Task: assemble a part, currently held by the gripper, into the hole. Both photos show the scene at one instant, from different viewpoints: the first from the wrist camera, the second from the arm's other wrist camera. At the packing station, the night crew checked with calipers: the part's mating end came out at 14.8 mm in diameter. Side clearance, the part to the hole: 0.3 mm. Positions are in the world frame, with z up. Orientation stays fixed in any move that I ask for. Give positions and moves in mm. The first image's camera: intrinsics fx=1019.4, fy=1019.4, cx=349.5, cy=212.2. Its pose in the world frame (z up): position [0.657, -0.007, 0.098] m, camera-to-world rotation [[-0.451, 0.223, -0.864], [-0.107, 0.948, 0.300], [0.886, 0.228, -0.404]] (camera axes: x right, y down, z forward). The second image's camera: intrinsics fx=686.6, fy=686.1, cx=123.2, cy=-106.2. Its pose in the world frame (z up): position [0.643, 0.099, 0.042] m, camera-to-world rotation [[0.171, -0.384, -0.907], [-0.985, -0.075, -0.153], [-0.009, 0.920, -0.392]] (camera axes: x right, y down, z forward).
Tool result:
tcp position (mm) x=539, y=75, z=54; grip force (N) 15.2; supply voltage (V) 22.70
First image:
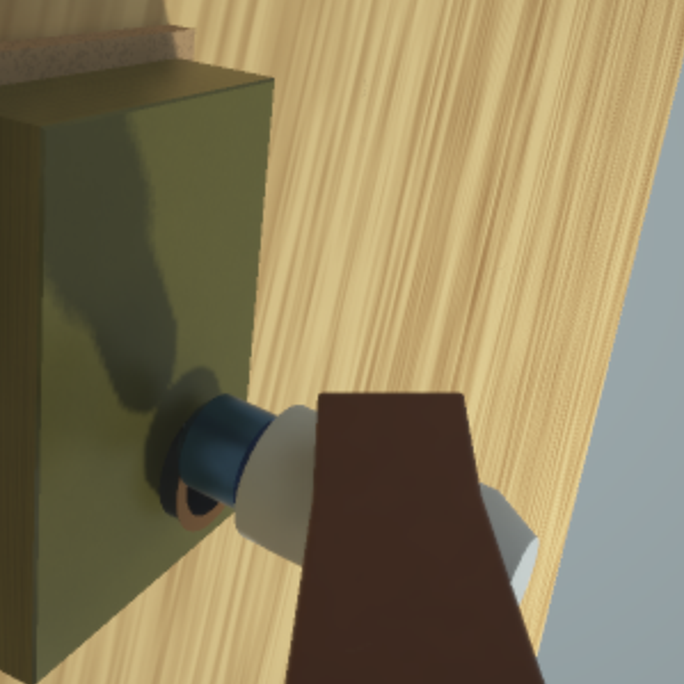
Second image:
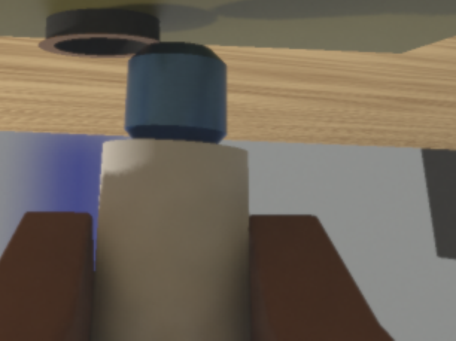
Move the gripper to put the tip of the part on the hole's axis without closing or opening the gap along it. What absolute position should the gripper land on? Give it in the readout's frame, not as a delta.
x=531, y=85, z=54
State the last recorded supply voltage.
22.70 V
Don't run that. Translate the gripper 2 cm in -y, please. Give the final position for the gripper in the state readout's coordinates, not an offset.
x=539, y=55, z=54
